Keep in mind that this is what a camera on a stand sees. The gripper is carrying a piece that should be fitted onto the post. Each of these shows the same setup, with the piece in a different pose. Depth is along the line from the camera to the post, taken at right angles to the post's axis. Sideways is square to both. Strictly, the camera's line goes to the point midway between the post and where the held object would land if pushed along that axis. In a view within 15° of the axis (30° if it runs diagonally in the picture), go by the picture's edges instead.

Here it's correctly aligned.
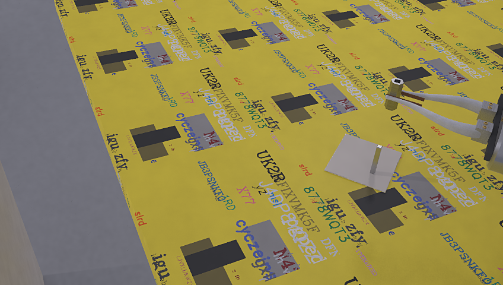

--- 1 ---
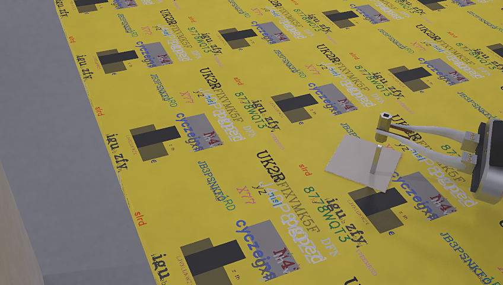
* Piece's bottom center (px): (380, 139)
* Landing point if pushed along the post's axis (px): (378, 145)

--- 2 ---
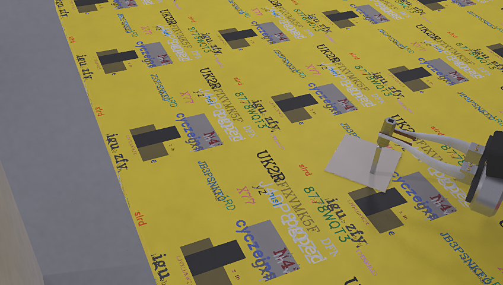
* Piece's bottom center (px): (382, 143)
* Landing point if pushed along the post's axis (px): (381, 146)

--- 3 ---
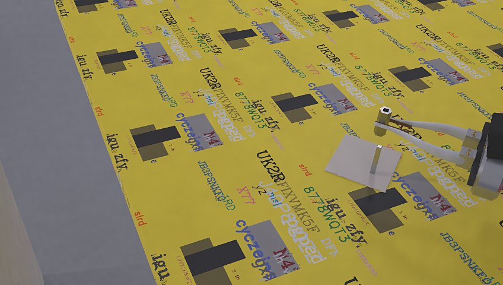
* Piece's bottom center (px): (379, 133)
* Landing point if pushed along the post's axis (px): (376, 145)

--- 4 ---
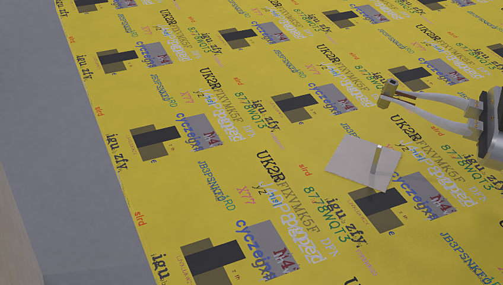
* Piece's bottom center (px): (382, 105)
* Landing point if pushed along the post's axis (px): (373, 136)

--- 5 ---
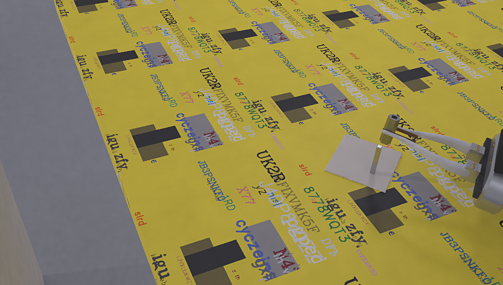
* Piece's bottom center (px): (384, 141)
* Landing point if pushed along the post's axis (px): (383, 147)

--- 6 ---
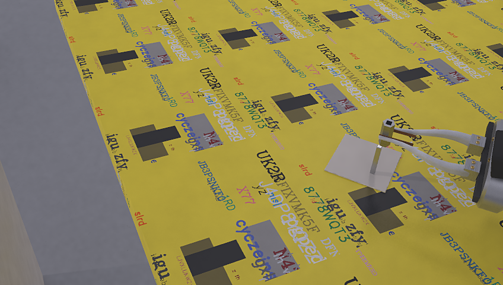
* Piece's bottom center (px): (384, 143)
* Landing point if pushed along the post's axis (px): (382, 147)

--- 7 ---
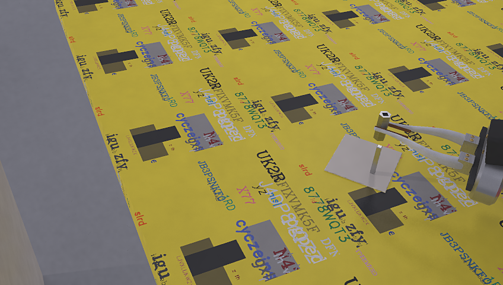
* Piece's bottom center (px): (378, 137)
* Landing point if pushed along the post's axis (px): (377, 144)
